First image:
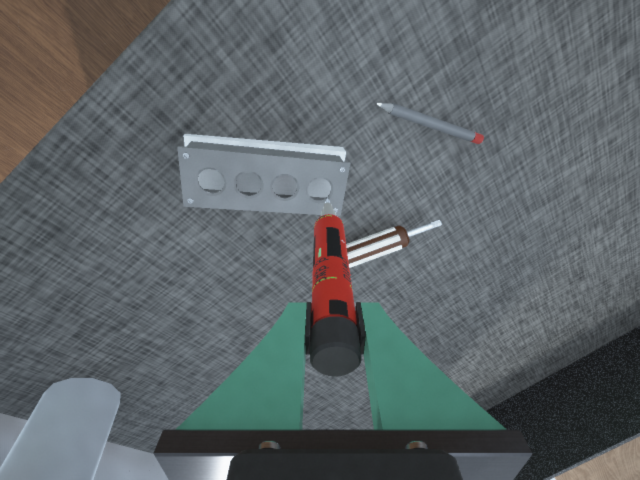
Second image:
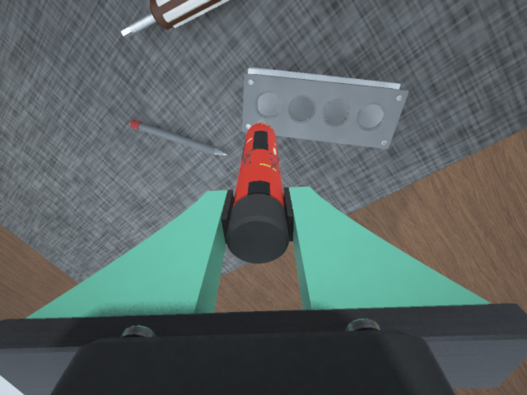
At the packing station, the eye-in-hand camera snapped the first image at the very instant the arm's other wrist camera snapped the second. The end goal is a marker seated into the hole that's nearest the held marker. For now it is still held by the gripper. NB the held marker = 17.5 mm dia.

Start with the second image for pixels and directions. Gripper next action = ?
Swing the marker's tail end 7° to the left, pivoting on its leading end. Shift the marker 2 mm to the right and 5 mm toward the top of the picture. Then guide it straight in.
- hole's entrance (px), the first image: (319, 190)
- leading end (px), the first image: (327, 199)
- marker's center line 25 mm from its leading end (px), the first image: (328, 215)
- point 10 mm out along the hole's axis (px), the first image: (321, 195)
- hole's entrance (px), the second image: (268, 105)
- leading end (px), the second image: (261, 120)
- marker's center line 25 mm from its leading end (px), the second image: (261, 130)
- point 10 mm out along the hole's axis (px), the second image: (266, 108)
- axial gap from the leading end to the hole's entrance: 29 mm
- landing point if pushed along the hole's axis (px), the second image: (266, 111)
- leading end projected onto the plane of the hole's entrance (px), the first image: (322, 184)
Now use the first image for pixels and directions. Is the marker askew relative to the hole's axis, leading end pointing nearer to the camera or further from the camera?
further
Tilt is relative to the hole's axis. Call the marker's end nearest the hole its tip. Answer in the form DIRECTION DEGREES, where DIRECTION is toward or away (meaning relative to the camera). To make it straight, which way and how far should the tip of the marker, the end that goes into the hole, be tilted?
toward 3
